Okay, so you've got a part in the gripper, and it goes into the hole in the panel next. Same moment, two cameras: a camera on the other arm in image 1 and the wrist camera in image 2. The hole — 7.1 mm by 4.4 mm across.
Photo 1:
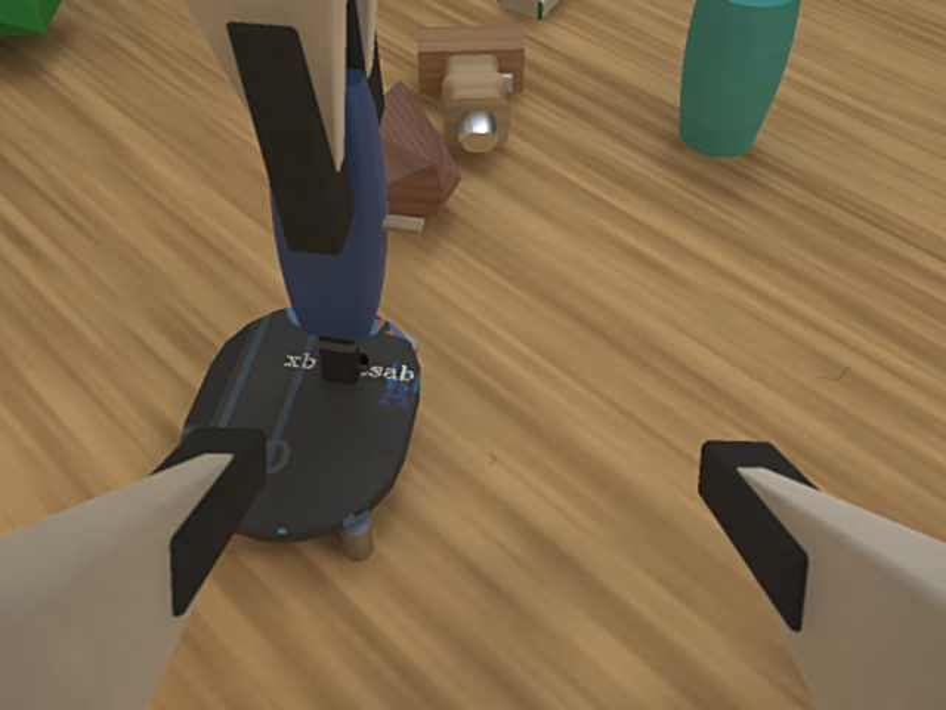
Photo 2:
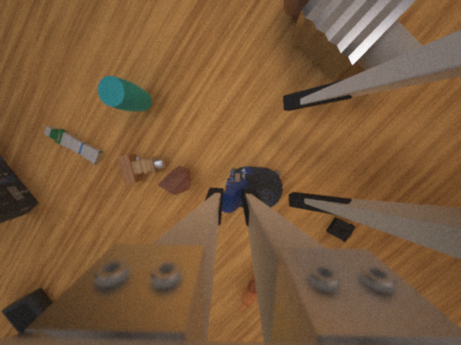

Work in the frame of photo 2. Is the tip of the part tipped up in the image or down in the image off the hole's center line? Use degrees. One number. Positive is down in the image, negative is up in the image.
1
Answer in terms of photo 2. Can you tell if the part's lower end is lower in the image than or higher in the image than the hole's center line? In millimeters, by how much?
Lower, 0.2 mm
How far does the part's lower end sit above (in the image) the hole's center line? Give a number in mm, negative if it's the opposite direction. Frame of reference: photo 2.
-0.2
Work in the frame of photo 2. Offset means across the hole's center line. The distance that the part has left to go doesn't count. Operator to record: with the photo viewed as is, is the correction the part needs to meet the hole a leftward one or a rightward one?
Leftward
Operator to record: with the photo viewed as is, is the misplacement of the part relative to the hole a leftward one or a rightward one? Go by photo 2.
Rightward
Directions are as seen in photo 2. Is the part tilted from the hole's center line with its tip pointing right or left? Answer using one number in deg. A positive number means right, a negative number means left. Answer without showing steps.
9
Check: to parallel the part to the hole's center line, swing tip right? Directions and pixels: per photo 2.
No
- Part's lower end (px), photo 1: (340, 376)
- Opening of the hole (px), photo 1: (347, 361)
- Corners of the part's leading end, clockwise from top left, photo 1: (326, 367), (361, 372), (356, 385), (320, 380)
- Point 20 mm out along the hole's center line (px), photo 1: (335, 278)
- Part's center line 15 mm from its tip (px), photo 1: (336, 306)
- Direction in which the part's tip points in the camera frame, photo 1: [-0.04, 0.77, 0.64]
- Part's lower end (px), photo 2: (246, 182)
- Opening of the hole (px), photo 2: (241, 182)
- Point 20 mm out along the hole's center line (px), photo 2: (239, 188)
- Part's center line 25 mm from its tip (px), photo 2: (239, 190)
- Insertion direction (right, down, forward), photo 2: [0.13, -0.20, 0.97]
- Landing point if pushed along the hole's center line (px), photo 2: (246, 182)
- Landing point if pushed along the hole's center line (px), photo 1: (341, 378)
